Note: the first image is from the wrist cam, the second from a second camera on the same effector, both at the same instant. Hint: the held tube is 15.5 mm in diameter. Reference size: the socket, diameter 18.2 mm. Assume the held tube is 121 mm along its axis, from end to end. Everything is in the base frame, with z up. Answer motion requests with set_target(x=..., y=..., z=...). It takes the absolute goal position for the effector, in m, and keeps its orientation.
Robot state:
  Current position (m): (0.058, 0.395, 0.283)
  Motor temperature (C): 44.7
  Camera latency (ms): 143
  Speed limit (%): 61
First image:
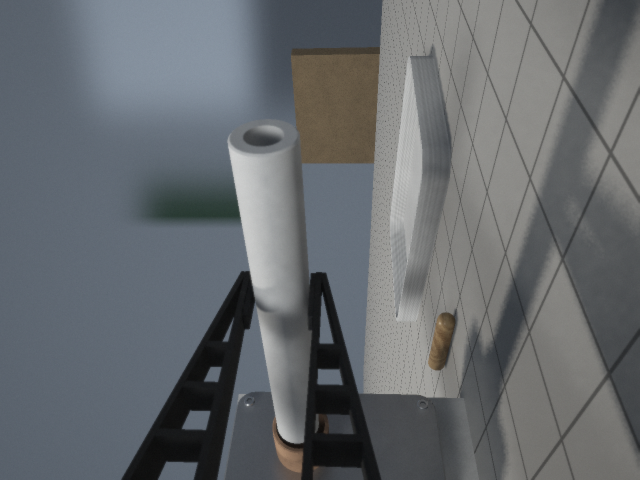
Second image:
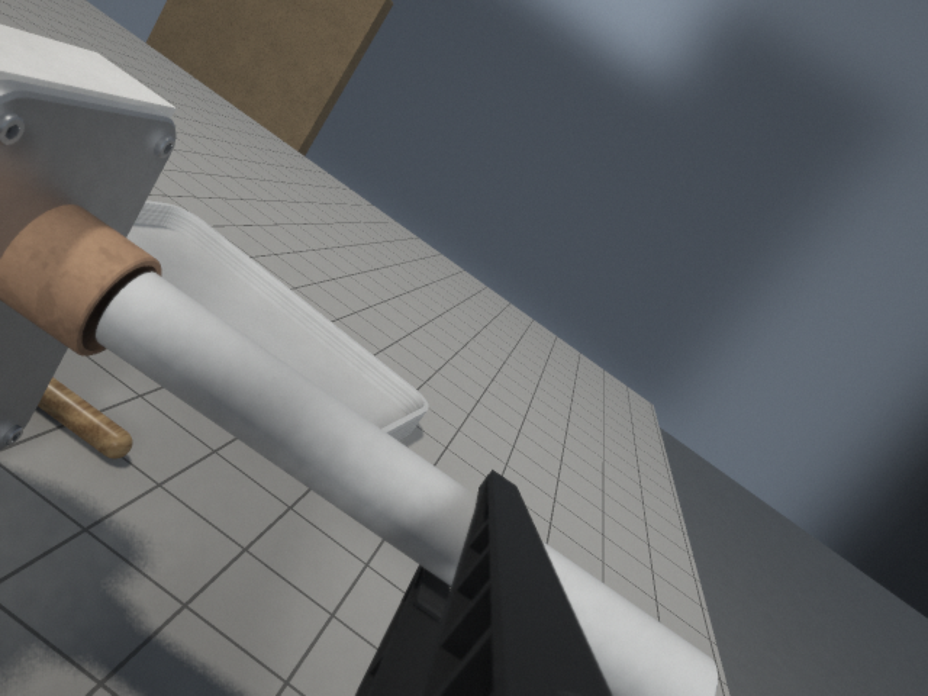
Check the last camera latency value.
143 ms
